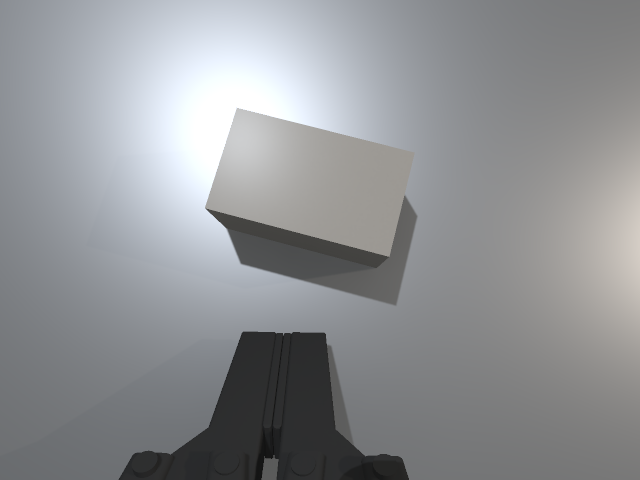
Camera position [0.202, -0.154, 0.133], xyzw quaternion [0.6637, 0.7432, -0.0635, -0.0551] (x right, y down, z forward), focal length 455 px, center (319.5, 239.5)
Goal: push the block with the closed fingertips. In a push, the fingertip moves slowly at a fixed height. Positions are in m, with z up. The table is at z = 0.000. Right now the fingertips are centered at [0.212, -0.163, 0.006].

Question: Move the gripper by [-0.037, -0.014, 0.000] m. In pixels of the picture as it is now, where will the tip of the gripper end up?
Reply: [252, 211]

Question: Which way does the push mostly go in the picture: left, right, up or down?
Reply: up

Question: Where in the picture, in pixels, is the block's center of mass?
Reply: [311, 193]

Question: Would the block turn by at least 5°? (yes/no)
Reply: yes

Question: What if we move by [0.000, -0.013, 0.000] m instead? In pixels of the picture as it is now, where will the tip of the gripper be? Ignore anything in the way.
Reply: [238, 341]

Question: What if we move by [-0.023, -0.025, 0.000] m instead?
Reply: [206, 253]
